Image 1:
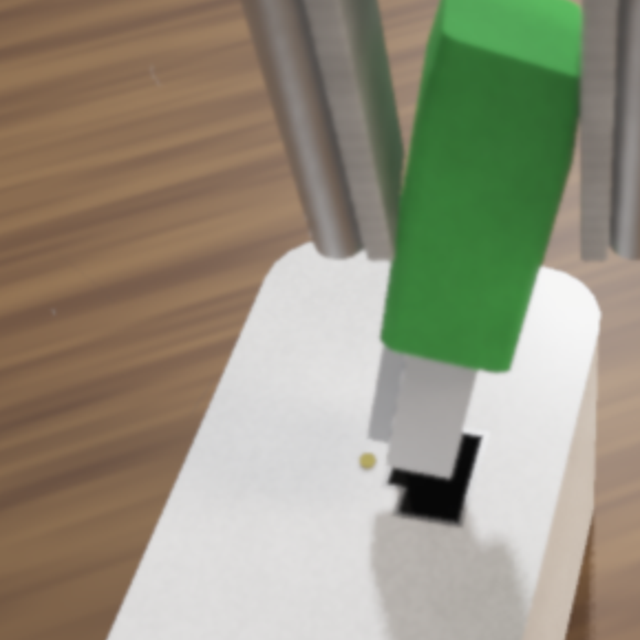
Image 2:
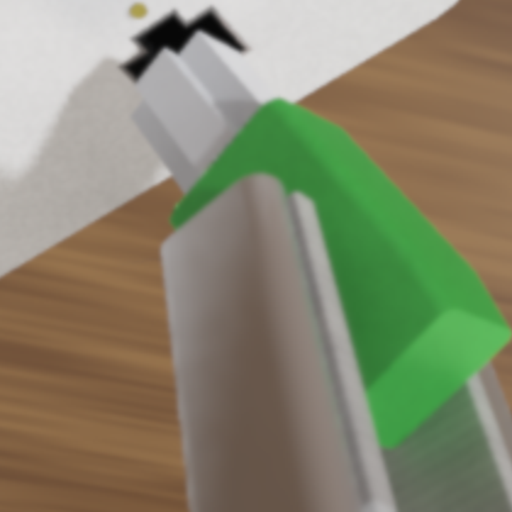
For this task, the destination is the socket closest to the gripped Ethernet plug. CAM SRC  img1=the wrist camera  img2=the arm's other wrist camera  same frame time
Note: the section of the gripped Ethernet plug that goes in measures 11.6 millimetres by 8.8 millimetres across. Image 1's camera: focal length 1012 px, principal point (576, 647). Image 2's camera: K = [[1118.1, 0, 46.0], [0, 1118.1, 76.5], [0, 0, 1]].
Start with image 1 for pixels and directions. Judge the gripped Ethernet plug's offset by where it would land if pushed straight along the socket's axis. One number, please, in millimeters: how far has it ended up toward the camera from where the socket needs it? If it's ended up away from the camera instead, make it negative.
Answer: -0.7 mm

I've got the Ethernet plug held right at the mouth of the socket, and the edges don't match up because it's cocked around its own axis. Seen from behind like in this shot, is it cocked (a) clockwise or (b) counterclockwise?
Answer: b

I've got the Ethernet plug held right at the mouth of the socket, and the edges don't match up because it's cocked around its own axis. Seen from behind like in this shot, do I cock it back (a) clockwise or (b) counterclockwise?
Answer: a

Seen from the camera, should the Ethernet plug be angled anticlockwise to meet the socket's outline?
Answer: No

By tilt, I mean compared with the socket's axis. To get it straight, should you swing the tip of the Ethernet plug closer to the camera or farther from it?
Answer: farther

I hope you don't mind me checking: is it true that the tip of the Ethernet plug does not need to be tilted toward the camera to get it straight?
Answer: Yes

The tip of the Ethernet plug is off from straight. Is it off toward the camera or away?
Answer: toward

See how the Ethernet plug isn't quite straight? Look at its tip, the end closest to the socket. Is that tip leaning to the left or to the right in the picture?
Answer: Left

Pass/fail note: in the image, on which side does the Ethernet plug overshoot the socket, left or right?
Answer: Left
